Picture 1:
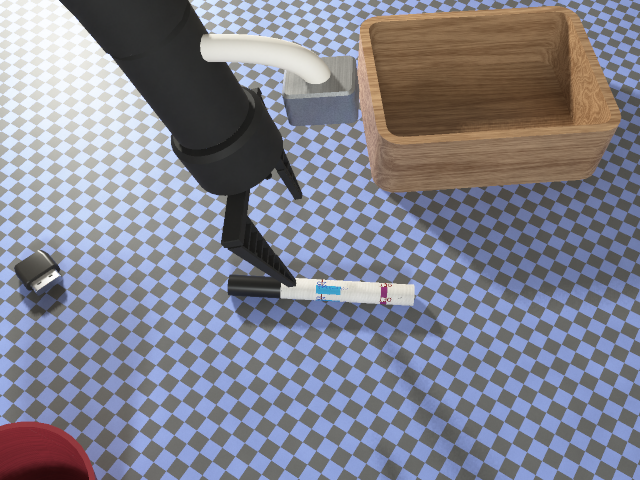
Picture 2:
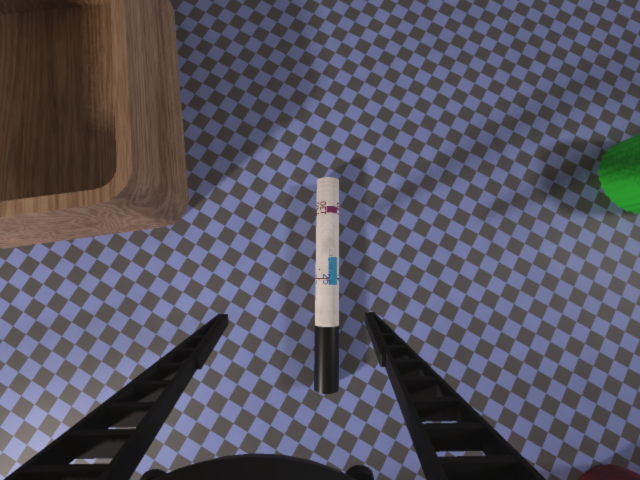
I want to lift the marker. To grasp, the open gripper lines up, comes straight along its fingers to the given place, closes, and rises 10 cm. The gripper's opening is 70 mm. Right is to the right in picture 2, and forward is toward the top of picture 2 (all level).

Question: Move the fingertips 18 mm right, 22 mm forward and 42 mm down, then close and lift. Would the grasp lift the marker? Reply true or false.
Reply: true

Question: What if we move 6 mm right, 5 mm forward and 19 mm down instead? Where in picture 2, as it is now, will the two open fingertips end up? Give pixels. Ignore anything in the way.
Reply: (249, 305) and (368, 303)

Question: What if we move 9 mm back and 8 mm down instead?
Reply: (232, 334) and (362, 332)
